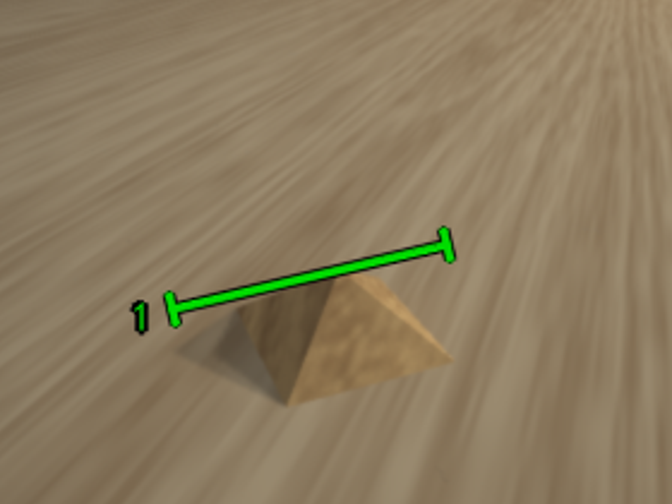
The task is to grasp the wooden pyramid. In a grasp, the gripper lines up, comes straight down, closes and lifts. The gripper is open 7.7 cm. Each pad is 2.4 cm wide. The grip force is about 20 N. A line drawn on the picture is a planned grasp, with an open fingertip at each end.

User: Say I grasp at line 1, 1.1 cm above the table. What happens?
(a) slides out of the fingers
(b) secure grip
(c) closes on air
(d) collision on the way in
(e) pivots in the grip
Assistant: a
